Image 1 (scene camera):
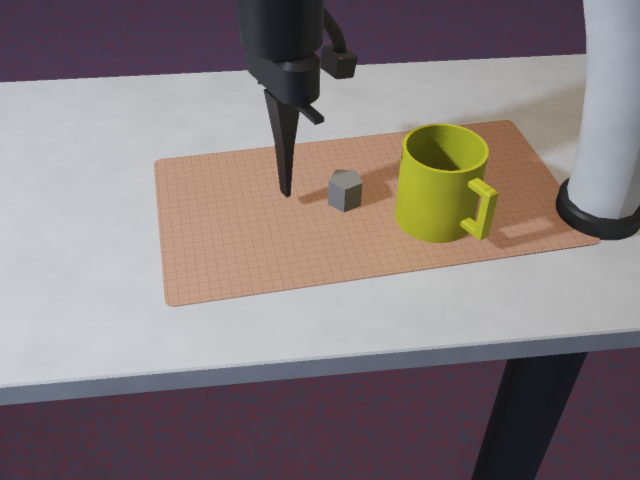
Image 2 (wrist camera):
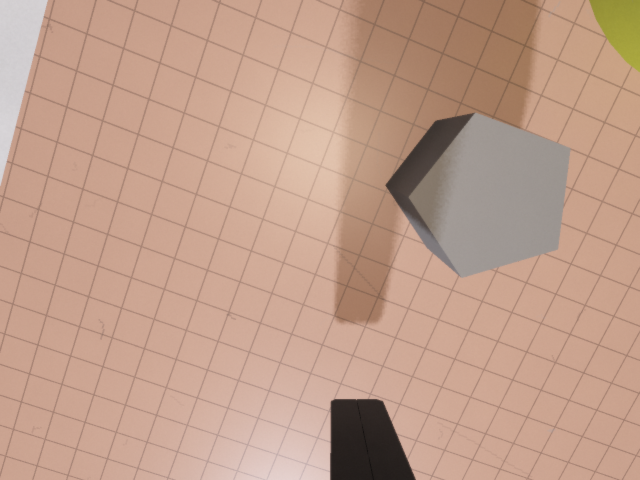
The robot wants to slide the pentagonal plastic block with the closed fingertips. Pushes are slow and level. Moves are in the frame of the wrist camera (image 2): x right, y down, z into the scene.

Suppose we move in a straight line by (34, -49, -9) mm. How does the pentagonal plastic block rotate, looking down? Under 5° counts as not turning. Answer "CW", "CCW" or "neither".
CCW

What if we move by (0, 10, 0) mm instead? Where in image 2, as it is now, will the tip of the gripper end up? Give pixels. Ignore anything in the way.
(356, 442)
